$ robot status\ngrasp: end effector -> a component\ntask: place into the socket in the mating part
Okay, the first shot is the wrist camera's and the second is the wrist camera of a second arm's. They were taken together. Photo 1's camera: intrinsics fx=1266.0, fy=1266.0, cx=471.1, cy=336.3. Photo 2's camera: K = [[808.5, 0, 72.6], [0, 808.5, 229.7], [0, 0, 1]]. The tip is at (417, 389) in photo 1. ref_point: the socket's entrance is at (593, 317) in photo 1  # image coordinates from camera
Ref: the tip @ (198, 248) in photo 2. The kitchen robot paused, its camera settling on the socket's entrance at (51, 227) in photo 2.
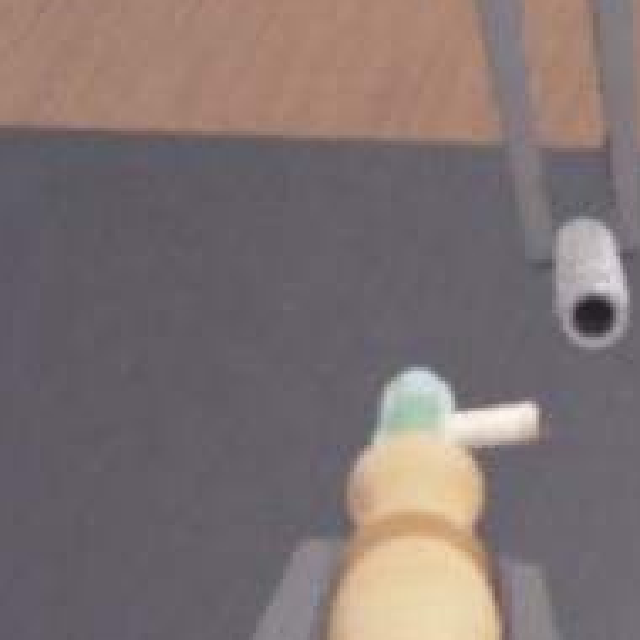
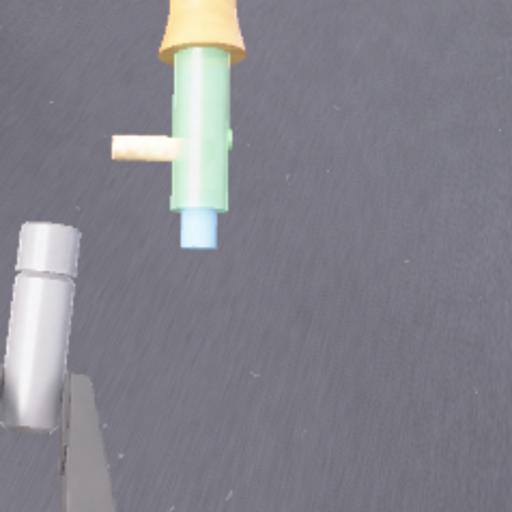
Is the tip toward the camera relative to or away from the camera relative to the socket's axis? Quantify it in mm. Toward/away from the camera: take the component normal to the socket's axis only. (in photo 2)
8.5 mm away

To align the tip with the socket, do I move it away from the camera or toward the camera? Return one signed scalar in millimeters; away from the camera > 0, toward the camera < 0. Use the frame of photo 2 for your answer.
-8.5

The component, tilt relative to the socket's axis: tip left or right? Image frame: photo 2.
right

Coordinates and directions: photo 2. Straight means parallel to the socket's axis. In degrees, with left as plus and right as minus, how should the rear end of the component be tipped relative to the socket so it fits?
-4°

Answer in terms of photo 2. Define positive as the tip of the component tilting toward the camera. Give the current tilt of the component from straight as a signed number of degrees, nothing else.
-3
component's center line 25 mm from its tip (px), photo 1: (415, 475)
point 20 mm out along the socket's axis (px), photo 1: (603, 385)
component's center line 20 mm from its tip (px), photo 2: (200, 116)
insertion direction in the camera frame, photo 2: [-0.11, 0.98, -0.14]
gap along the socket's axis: 0.3 mm
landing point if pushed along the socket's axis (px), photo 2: (198, 250)
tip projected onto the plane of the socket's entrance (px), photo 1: (418, 388)

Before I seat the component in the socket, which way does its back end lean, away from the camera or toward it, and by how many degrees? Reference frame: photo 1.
Toward the camera, by 3 degrees.

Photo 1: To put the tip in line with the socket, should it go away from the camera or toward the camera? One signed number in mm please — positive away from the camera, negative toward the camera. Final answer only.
-10.2

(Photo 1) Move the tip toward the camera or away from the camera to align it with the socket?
toward
